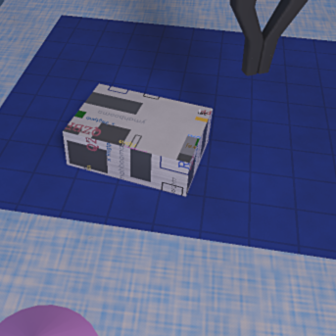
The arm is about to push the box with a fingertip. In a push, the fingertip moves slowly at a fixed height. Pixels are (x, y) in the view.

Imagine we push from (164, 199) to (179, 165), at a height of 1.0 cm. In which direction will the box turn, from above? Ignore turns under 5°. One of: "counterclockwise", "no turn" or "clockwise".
counterclockwise
